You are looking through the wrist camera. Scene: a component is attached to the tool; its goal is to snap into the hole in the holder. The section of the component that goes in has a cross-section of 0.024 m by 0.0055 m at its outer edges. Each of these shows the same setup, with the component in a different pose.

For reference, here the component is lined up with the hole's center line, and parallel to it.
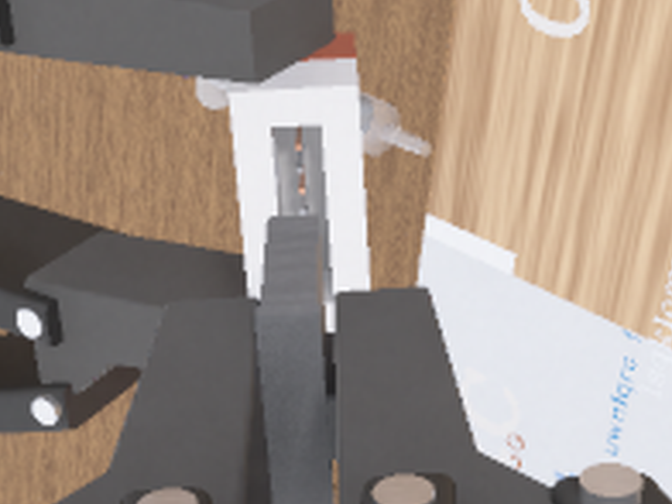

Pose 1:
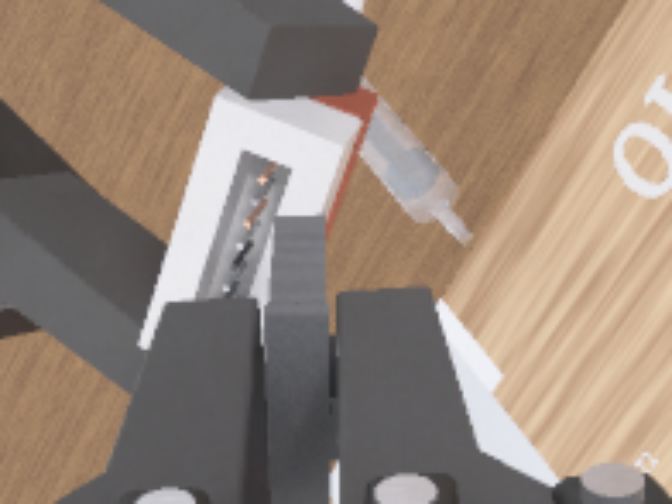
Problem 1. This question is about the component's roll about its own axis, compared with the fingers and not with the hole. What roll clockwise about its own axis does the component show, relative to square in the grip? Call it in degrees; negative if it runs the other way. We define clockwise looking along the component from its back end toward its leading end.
3.3
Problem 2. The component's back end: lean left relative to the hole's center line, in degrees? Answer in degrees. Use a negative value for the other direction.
-12.3
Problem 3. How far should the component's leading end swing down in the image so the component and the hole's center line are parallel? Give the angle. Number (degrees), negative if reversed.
3.3

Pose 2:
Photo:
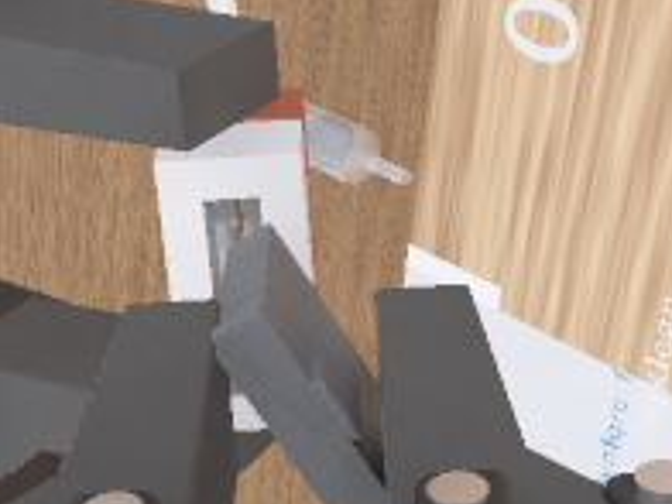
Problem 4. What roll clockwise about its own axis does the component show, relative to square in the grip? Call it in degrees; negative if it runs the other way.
-27.8
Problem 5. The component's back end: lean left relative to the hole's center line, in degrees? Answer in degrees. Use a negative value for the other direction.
0.2
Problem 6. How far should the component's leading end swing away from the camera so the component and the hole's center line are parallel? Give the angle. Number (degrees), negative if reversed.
-2.4

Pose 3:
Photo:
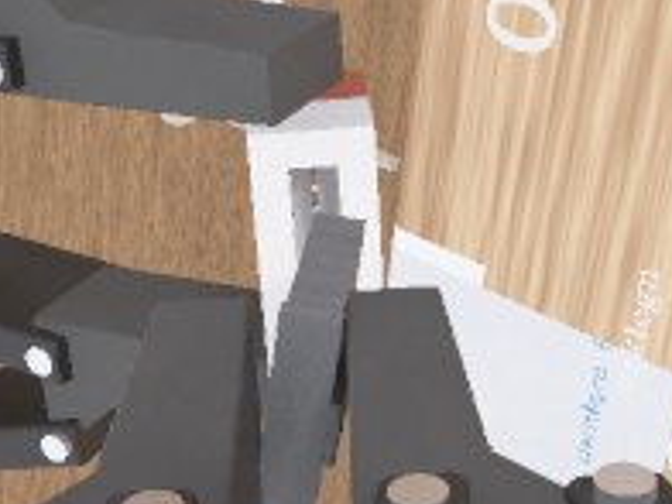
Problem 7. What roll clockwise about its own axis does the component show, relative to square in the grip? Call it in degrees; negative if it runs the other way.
11.0
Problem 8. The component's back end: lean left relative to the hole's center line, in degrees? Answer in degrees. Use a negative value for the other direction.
10.0
